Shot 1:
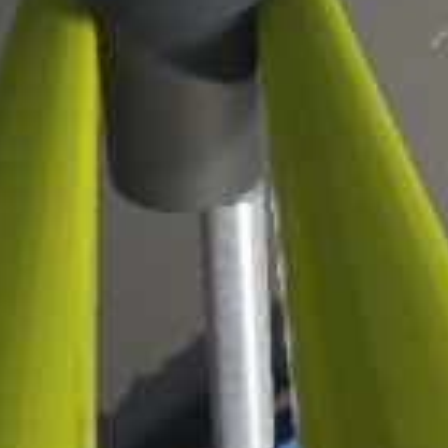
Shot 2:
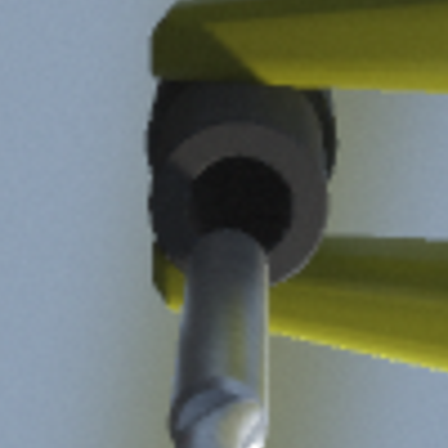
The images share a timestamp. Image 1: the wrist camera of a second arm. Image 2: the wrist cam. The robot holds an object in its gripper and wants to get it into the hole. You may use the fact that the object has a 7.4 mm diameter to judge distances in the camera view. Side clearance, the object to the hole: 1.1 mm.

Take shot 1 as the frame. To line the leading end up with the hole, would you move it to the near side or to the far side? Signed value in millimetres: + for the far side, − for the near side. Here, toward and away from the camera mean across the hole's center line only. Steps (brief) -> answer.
Shot 1: leading end at [230, 180], hole at [185, 169]
Shot 2: leading end at [227, 265], hole at [238, 207]
Let g be the gap along the axis, d the offset away from shot 1's camera, and s the offset to the right in shot 1
s ≈ 4.8 mm
In shot 1 it looks 1.5 mm out along the axis: 0.82 g - 0.57 d + 0.01 s = 1.5
In shot 2 it looks -0.7 mm across the axis (right is positive): -1.0 d + 0.04 s = -0.7
Solving: g = 2.4 mm, d = 0.9 mm
Final answer: -0.9
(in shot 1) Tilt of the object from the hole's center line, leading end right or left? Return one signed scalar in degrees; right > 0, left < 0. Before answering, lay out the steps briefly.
Leading end at [230, 180]
30 mm back along its center line: [240, 386]
If it were straight, that would be at [240, 386]
The difference has a component of 0.5 px right
At about 8.44 px/mm, that's 0.5 / 8.44 = 0.1 mm
Its back end leans asin(0.1 / 30) = 0° that way
Final answer: 0
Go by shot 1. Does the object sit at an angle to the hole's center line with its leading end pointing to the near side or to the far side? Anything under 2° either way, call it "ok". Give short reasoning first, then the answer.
Leading end at [230, 180]
30 mm back along its center line: [240, 386]
If it were straight, that would be at [240, 386]
The difference has a component of 0.1 px to the far side
At about 5.77 px/mm, that's 0.1 / 5.77 = 0.0 mm
Its back end leans asin(0.0 / 30) = 0° that way
Final answer: ok
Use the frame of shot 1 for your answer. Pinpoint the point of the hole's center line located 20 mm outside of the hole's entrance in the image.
[194, 312]
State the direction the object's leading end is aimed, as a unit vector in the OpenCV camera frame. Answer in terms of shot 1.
[-0.06, -0.85, -0.53]
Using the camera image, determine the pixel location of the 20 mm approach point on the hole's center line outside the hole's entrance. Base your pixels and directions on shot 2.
[235, 272]
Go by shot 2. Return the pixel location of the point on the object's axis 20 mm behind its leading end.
[223, 338]
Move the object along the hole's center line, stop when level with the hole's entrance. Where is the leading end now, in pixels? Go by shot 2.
[228, 257]
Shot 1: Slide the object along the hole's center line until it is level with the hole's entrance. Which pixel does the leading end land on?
[229, 162]
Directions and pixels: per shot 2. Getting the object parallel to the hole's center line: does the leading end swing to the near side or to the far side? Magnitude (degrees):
0°
